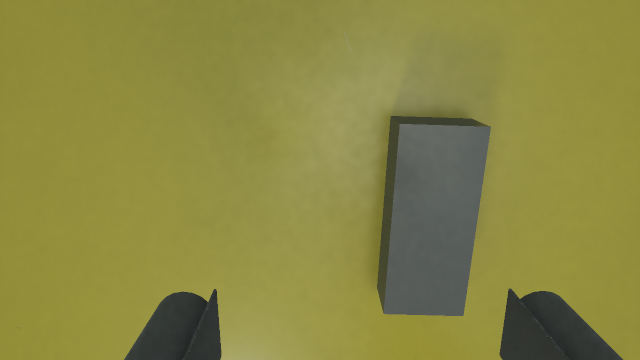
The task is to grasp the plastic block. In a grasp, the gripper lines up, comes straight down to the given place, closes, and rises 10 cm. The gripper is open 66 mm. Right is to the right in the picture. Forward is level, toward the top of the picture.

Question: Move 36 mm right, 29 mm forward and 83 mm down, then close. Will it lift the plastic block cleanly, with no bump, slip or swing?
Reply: Yes
